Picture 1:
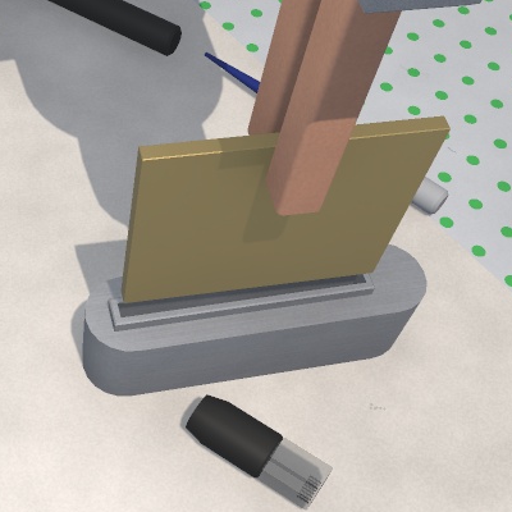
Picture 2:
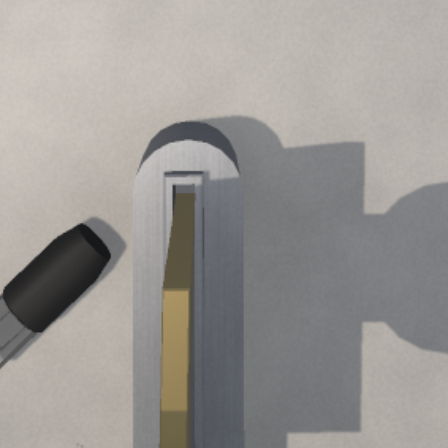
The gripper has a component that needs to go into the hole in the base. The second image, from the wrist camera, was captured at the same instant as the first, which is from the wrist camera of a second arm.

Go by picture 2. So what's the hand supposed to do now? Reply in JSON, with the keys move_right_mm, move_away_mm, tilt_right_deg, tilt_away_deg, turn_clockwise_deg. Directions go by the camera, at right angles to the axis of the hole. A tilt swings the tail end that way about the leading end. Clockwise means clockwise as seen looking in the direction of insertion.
{"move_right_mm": 0.1, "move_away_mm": -0.3, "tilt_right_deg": 0, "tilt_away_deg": 0, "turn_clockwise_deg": -1}
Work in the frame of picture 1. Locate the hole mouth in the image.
(243, 292)
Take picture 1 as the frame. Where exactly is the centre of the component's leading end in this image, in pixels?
(248, 282)
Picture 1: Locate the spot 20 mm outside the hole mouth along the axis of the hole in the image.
(258, 246)
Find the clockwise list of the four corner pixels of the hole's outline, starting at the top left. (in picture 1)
(117, 303), (360, 268), (366, 282), (120, 317)
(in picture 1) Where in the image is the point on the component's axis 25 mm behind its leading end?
(269, 221)
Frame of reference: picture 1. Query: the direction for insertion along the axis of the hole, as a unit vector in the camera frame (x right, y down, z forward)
[-0.04, 0.50, 0.86]
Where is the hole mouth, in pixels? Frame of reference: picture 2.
(184, 346)
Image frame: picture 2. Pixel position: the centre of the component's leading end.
(182, 358)
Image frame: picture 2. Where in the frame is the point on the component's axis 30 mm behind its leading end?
(177, 440)
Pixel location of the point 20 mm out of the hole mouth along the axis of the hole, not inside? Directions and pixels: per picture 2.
(181, 393)
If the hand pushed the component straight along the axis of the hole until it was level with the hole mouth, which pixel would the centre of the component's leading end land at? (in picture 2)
(183, 347)
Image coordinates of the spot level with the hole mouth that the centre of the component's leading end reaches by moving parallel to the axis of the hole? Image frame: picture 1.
(244, 293)
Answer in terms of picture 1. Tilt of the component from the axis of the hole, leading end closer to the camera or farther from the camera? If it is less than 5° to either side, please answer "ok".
ok
